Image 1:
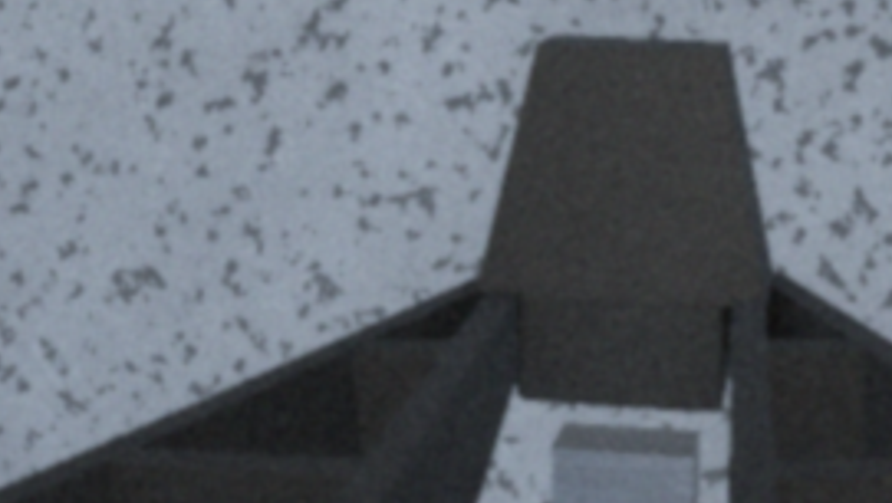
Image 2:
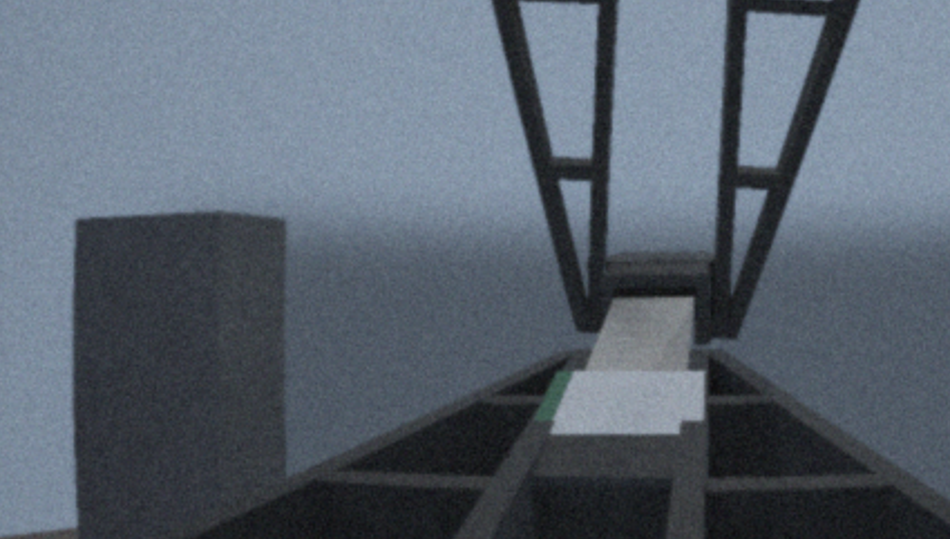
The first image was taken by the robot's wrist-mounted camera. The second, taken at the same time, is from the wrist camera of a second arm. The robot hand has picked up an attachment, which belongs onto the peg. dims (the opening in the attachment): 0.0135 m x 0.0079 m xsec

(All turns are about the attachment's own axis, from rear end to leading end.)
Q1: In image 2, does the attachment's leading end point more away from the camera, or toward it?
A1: toward
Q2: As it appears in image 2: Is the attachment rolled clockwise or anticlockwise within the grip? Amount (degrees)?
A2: anticlockwise, 4°
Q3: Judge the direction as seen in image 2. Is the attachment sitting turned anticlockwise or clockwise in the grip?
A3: anticlockwise
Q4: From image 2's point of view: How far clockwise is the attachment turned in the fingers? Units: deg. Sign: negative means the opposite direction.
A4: -4
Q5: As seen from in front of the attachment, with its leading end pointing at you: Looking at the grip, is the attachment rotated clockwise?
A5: no
